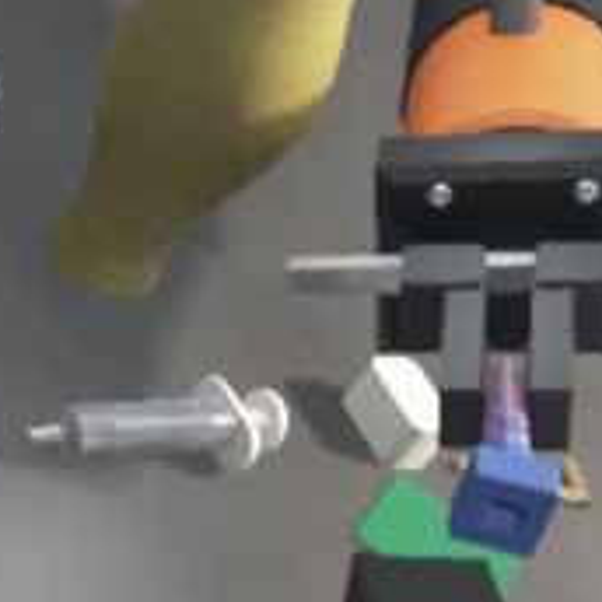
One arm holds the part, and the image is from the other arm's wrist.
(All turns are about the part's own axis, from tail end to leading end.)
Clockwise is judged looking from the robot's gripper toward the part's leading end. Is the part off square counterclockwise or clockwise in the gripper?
Counterclockwise
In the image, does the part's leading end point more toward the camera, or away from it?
Toward
